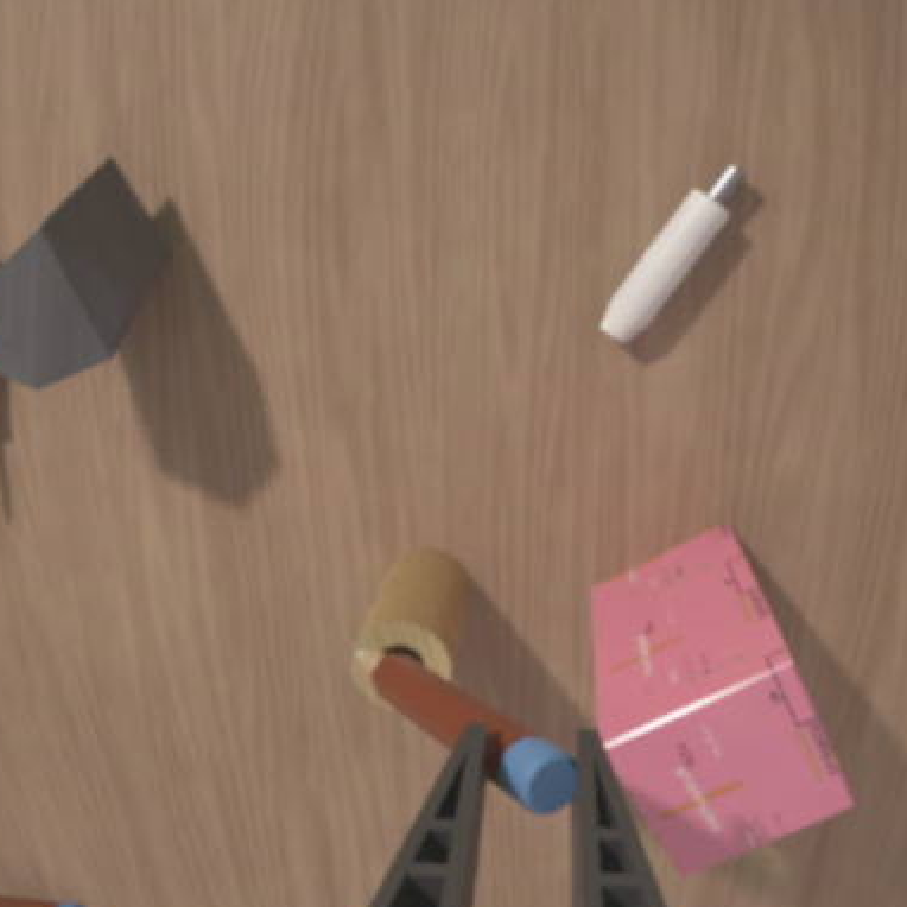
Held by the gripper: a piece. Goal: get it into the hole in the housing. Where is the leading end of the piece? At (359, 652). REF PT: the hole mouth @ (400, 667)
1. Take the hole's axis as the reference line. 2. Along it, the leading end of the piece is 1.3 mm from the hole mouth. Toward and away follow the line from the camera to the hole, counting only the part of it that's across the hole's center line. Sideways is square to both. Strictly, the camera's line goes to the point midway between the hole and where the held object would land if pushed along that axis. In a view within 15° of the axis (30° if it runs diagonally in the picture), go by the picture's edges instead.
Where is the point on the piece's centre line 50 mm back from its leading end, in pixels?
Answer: (448, 713)

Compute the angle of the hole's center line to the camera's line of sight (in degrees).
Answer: 30°

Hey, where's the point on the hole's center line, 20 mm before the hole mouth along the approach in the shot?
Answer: (386, 711)

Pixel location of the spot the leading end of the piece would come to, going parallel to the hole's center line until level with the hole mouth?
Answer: (360, 650)

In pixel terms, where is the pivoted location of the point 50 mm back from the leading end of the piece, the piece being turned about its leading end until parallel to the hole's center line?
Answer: (308, 776)

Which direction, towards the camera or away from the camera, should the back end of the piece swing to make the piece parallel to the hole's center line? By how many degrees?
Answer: Away, 24°

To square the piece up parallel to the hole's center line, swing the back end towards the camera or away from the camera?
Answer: Away

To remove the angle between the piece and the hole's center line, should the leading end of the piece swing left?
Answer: No

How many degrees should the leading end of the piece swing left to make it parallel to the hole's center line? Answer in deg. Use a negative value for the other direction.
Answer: -24

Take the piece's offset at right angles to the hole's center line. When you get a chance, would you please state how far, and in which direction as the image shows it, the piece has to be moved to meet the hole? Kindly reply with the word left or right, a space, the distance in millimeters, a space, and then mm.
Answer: right 10.4 mm

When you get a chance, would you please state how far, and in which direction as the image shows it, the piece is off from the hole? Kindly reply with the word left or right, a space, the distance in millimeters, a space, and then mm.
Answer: left 10.4 mm

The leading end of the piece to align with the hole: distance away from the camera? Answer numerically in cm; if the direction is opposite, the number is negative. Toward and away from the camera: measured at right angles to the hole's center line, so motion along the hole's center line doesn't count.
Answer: 0.06

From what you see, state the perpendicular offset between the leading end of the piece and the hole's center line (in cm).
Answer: 1.04 cm
